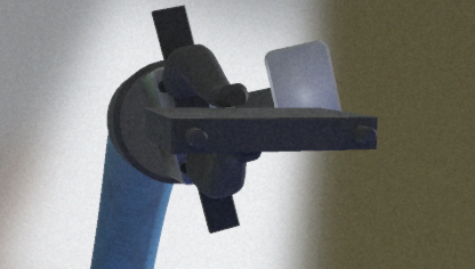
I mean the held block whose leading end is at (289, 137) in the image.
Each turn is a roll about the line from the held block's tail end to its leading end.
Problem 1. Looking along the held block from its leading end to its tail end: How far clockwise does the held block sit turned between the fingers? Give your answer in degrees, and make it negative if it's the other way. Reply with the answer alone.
12

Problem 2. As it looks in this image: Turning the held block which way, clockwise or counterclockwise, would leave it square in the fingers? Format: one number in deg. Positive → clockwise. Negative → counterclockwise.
-12

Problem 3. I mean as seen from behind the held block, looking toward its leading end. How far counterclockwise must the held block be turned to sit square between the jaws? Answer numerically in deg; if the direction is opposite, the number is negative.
-12

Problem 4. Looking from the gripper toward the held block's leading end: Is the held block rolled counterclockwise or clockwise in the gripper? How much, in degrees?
12° counterclockwise

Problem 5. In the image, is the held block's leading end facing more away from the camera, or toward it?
toward
